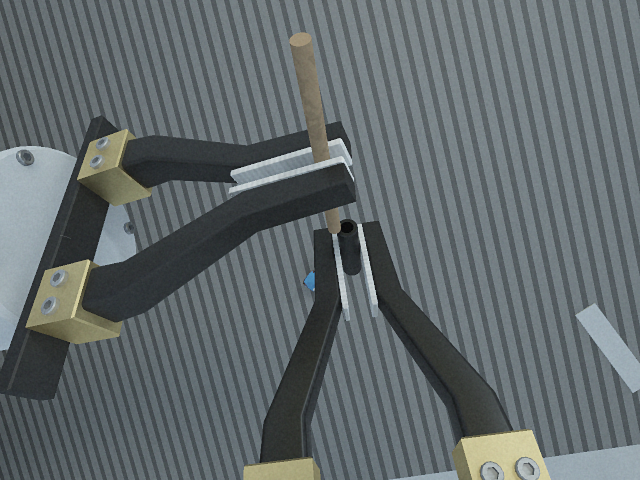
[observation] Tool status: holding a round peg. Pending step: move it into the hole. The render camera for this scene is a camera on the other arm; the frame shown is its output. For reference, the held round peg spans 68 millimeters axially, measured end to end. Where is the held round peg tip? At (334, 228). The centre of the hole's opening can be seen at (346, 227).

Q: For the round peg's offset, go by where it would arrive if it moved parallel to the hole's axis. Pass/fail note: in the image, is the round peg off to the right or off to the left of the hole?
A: Off to the left
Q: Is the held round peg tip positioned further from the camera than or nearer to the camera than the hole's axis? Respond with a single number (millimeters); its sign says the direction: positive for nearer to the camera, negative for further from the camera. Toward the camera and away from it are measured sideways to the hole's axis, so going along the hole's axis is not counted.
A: +0.2
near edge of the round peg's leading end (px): (335, 233)
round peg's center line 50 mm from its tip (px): (313, 111)
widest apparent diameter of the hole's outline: 14 px
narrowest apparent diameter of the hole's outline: 11 px
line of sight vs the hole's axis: 32.4 deg
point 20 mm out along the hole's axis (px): (341, 190)
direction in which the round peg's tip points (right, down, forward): [0.13, 0.52, 0.85]
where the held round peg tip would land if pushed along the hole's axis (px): (334, 229)
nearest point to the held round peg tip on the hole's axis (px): (346, 225)
